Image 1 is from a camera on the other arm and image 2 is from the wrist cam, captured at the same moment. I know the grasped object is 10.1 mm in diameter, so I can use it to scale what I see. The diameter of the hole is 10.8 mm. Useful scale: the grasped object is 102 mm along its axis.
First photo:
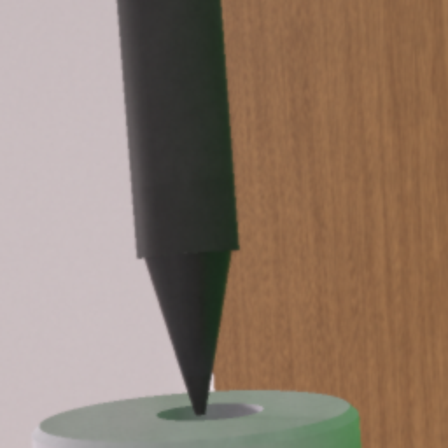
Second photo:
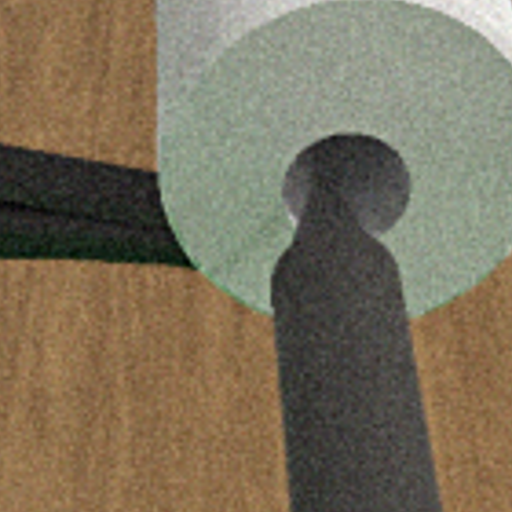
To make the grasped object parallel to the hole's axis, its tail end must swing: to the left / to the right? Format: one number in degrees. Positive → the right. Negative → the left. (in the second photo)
0
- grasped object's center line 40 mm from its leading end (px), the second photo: (362, 487)
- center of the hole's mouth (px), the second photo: (346, 190)
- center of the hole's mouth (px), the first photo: (209, 411)
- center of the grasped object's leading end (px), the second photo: (320, 177)
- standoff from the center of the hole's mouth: 0.2 mm
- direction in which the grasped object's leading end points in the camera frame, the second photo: [-0.05, -0.67, 0.74]
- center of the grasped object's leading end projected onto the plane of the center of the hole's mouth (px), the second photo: (320, 176)
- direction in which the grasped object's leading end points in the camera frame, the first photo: [0.08, 1.00, 0.04]
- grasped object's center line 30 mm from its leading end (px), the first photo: (176, 108)
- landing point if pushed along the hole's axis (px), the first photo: (200, 416)
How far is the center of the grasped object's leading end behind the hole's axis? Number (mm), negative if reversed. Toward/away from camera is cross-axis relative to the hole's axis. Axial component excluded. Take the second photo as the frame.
-1.8
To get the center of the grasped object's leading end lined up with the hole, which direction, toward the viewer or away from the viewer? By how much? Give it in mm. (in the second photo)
away, 1.8 mm
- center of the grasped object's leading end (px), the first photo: (200, 414)
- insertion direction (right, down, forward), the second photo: [-0.05, -0.67, 0.74]
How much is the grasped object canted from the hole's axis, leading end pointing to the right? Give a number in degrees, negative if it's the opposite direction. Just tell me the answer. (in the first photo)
0
